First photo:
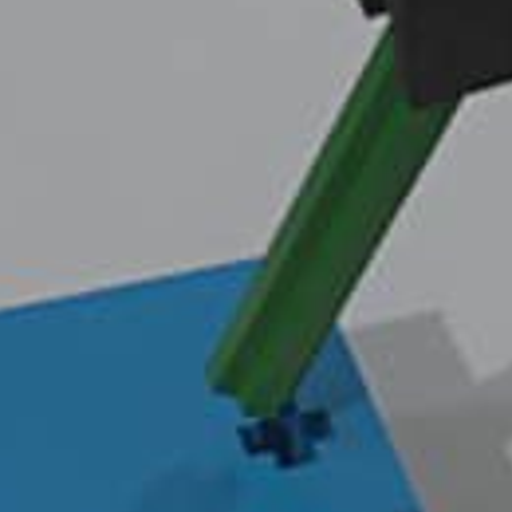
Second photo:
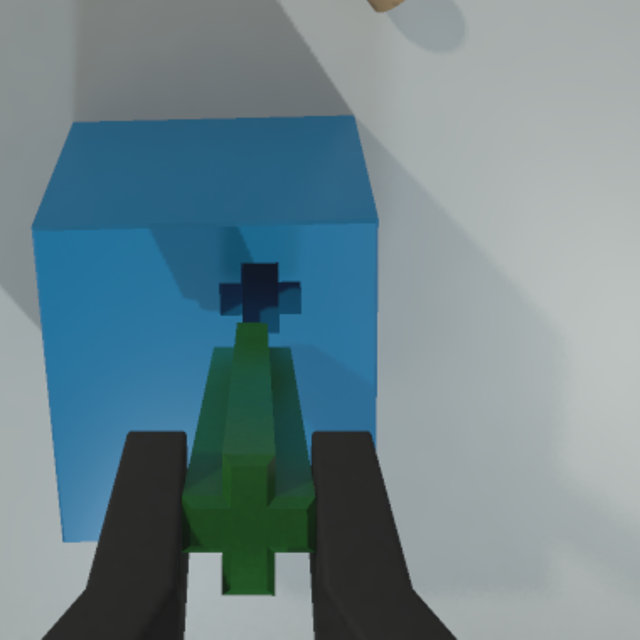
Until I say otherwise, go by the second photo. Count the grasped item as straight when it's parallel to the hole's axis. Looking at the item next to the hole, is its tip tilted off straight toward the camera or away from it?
Its tip is tilted off away from the camera.
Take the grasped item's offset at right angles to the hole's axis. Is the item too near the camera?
No
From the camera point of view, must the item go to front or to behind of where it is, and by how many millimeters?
To front, 6.3 mm
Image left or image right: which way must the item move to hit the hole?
Image right
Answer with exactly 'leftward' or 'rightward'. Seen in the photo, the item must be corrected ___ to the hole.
rightward
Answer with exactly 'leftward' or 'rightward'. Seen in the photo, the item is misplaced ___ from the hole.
leftward
